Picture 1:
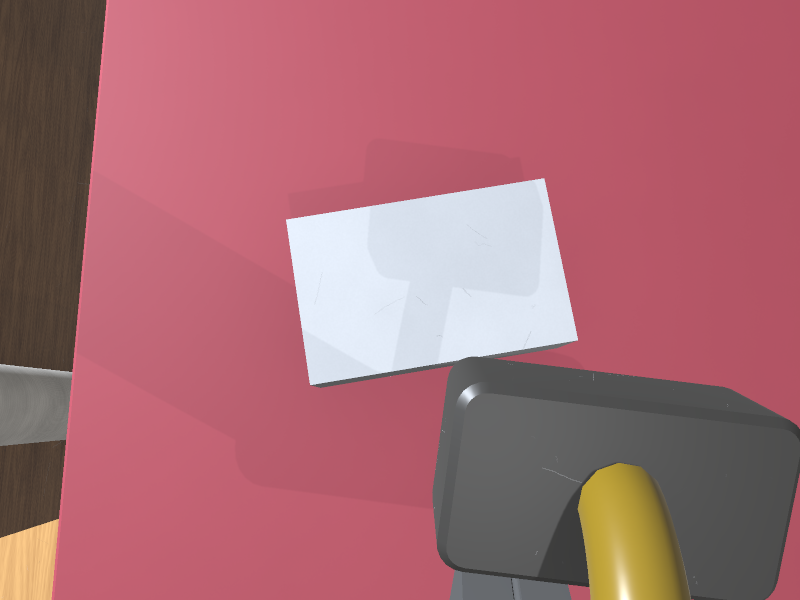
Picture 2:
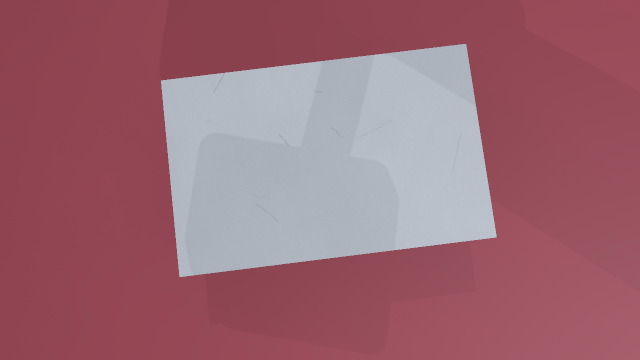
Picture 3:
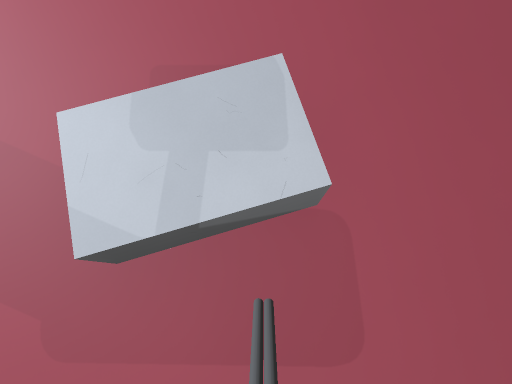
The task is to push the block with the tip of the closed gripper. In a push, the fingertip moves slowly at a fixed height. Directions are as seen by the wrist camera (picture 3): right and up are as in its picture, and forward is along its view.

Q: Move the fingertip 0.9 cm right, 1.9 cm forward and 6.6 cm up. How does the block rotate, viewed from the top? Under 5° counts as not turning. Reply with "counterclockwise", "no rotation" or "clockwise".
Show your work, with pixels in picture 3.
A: The push goes from (263, 323) to (284, 150).
In picture 3, it goes mostly up.
The center of mass is at (196, 162). Projected to the push's height, it's at (191, 152).
The push's line passes right of the center of mass.
Pushing up, right of the center of mass, turns it counterclockwise.
Answer: counterclockwise
